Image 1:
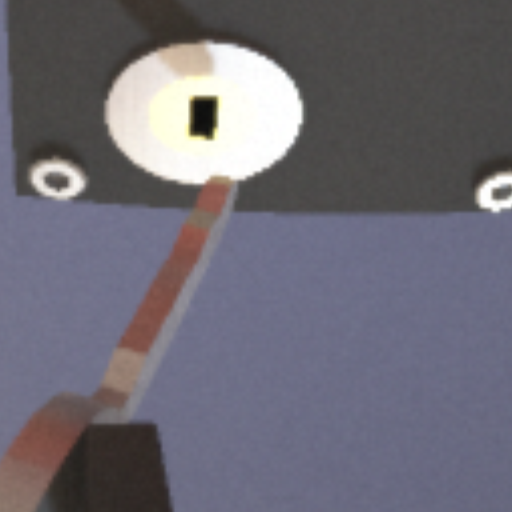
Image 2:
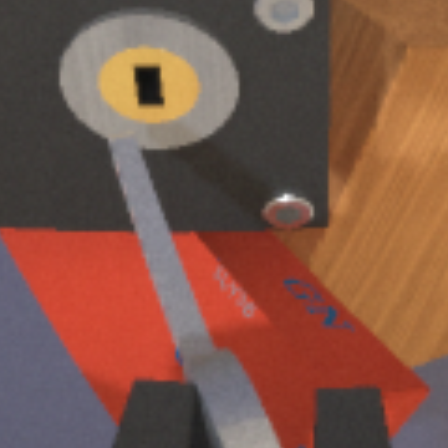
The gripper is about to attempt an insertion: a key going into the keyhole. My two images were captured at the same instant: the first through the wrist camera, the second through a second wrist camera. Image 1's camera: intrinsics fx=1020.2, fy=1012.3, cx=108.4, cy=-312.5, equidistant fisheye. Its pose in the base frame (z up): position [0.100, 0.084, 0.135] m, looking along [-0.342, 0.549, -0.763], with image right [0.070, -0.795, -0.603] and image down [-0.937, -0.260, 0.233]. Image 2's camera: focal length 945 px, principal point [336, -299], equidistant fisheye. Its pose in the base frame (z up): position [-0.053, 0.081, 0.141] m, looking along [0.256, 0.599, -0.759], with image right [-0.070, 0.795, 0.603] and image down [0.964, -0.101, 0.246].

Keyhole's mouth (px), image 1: [203, 117]
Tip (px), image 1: [225, 182]
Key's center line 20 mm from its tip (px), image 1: [157, 319]
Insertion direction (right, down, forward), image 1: [0.10, -0.30, 0.95]
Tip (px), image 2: [120, 139]
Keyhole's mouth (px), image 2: [148, 86]
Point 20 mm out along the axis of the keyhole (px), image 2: [138, 207]
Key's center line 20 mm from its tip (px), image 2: [166, 272]
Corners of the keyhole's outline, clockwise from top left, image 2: [132, 65], [159, 65], [164, 106], [138, 106]
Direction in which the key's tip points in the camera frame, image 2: [-0.39, -0.30, 0.87]
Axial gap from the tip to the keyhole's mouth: 9.8 mm
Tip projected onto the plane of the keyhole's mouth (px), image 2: [127, 83]
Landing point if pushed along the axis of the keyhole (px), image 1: [226, 121]
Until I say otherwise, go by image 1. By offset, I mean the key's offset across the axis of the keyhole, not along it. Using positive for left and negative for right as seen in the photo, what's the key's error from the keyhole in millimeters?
-2.6 mm
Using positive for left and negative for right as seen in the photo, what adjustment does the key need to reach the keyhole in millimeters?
+2.6 mm
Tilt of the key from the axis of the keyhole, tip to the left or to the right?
Right
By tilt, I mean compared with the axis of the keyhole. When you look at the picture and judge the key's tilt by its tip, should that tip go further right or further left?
The tip should go further left.
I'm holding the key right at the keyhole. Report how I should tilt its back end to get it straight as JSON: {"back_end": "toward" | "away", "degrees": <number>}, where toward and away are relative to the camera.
{"back_end": "away", "degrees": 2}
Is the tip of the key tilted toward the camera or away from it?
away
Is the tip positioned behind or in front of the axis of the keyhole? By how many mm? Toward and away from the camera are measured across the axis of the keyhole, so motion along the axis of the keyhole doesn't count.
0.5 mm behind
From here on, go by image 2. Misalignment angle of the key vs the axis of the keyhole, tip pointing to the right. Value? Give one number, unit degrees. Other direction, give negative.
-17
